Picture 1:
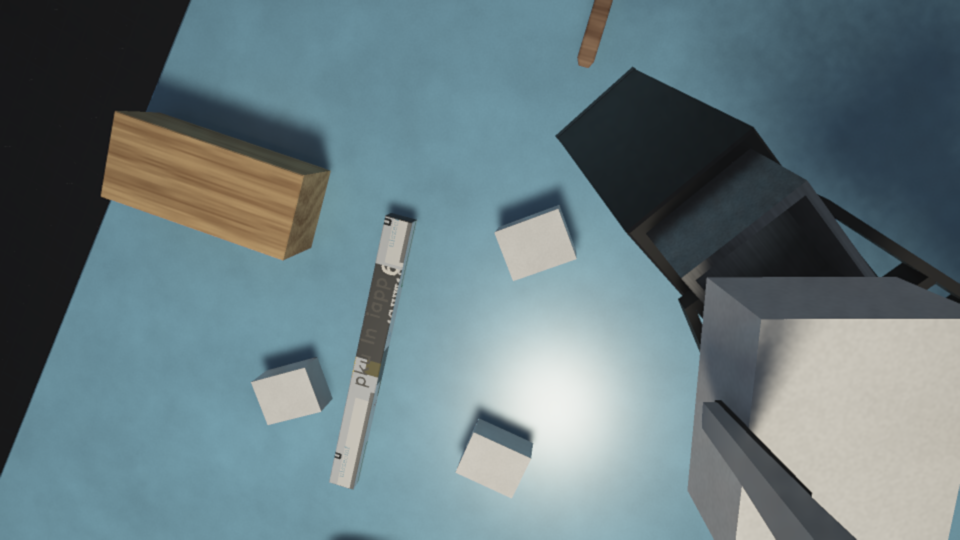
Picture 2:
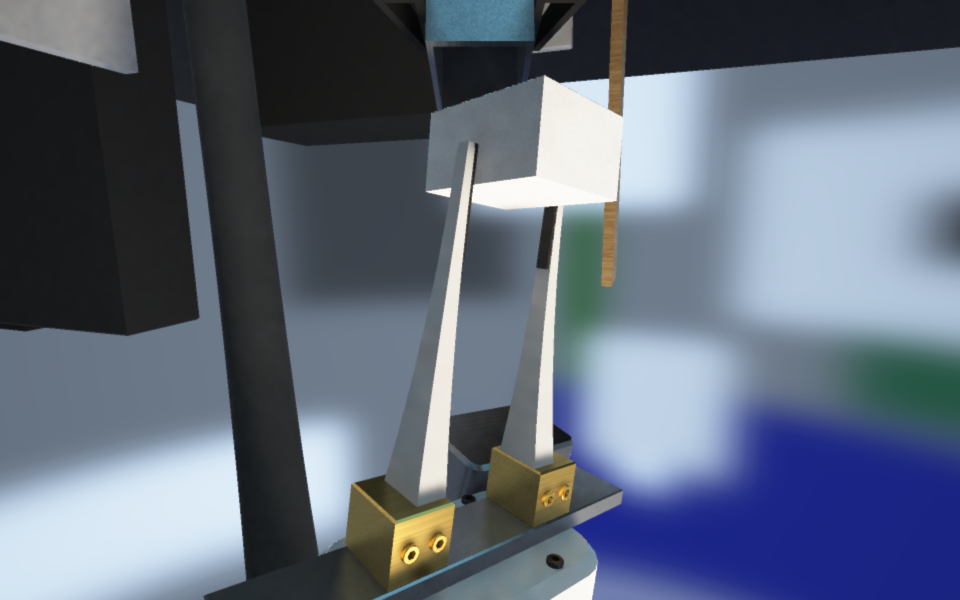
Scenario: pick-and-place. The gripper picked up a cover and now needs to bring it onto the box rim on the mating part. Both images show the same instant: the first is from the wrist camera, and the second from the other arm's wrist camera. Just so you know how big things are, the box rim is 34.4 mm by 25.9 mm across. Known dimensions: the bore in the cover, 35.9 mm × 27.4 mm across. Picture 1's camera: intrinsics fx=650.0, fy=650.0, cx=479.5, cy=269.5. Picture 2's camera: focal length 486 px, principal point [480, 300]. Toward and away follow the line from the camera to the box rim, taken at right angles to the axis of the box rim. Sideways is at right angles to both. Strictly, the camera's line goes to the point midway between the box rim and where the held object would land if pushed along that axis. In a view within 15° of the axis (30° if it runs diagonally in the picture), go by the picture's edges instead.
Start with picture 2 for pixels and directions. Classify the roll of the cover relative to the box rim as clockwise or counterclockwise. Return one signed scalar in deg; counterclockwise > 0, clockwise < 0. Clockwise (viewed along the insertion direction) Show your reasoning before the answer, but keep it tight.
Across its leading end, its midline runs from [474, 127] to [587, 97]
Matched to the box rim, that would run from [518, 136] to [532, 83]
So it's rolled about 43° clockwise
Answer: -43
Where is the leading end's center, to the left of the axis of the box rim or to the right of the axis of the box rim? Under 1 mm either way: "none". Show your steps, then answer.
Leading end at [524, 114], box rim at [480, 82]
Gap along the axis ≈ 12.0 mm
Pushed straight on, it lands at [523, 71]
Its miss has a component of 44.0 px right
Scale that way ≈ 3.74 px/mm
Offset = 44.0 / 3.74 = 11.8 mm
Answer: Right
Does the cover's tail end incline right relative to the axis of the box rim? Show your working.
Leading end at [524, 114]
20 mm back along its center line: [518, 191]
If it were straight, that would be at [525, 188]
The difference has a component of 6.6 px left
At about 3.89 px/mm, that's 6.6 / 3.89 = 1.7 mm
Its tail end leans asin(1.7 / 20) = 5° that way, so its leading end points right
Answer: No
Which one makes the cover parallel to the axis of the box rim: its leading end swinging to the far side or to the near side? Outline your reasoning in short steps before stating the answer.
Leading end at [524, 114]
20 mm back along its center line: [518, 191]
If it were straight, that would be at [525, 188]
The difference has a component of 4.3 px to the far side
At about 1.36 px/mm, that's 4.3 / 1.36 = 3.2 mm
Its tail end leans asin(3.2 / 20) = 9° that way, so its leading end points to the near side
Answer: Far side
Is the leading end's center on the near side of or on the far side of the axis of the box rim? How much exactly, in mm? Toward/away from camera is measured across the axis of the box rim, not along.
4.5 mm to the near side
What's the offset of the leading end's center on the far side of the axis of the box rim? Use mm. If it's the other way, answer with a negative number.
-4.5
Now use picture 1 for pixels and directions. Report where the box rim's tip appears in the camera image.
[793, 294]
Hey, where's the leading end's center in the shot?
[786, 387]
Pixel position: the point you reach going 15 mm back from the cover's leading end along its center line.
[832, 431]
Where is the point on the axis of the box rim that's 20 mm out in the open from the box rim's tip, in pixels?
[858, 353]
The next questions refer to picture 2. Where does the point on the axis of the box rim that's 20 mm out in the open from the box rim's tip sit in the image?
[480, 152]
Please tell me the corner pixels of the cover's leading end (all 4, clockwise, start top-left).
[431, 112], [544, 74], [623, 116], [511, 141]
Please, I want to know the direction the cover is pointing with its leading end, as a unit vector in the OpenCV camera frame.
[0.08, -1.00, -0.04]
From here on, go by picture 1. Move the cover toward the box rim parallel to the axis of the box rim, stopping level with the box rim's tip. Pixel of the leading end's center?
[754, 350]
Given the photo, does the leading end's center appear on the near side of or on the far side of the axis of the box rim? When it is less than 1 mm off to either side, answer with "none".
Far side
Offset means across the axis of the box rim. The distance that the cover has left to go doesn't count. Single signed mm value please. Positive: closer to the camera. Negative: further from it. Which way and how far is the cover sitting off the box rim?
-4.4
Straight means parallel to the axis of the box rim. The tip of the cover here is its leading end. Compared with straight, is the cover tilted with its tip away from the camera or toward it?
It's tilted with its tip away from the camera.
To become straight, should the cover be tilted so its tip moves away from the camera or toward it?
It should be tilted so its tip moves toward the camera.
